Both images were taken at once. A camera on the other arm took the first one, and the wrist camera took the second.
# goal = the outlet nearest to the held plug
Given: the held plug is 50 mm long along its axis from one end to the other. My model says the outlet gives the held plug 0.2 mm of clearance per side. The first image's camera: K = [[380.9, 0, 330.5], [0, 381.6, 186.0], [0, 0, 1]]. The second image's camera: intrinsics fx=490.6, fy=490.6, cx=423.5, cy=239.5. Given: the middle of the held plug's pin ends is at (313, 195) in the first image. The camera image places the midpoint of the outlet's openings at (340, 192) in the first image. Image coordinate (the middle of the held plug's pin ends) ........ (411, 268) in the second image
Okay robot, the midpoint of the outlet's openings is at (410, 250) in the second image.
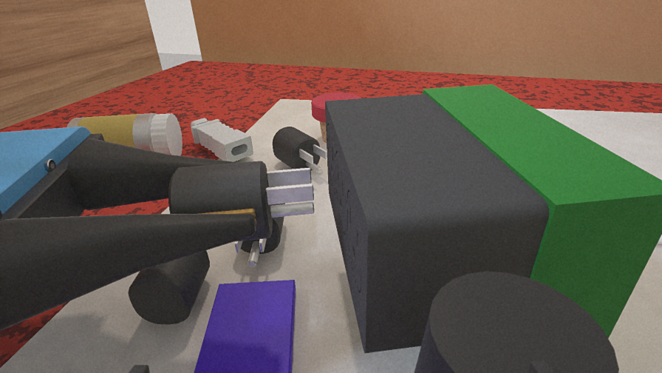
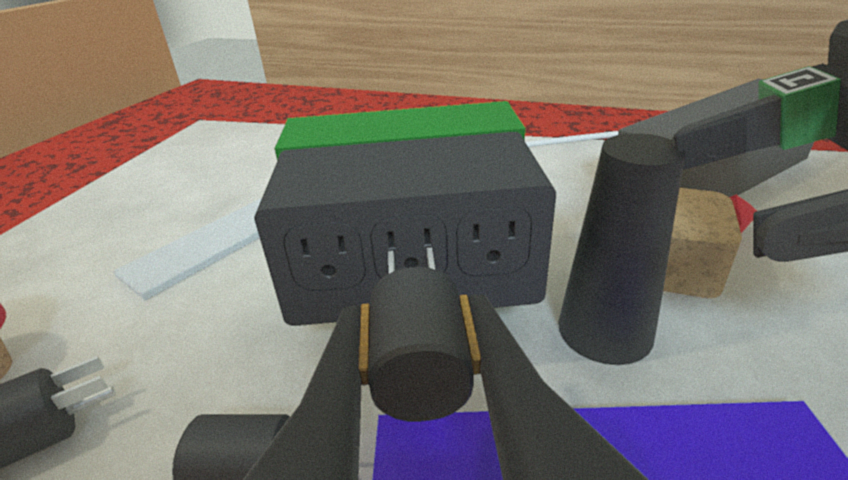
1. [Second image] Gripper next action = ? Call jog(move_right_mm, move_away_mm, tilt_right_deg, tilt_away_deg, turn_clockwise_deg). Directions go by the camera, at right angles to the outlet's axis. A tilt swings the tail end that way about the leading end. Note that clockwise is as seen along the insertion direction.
jog(0.0, 0.0, 0, 0, 0)

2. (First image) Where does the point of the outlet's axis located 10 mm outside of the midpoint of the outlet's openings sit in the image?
(315, 194)

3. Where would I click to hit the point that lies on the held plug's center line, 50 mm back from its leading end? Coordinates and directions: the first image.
(181, 207)

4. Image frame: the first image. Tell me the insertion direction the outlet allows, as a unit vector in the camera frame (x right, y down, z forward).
[0.99, -0.09, 0.09]

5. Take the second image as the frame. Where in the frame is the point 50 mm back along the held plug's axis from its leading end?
(422, 388)

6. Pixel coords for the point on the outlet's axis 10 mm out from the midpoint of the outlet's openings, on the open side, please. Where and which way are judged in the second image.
(411, 267)

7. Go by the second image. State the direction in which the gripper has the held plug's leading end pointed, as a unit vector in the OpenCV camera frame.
[-0.07, -0.55, 0.83]

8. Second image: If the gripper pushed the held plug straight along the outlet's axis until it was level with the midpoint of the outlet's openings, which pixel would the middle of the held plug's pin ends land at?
(410, 250)

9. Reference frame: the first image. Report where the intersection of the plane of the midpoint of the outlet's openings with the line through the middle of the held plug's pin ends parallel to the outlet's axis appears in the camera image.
(340, 192)
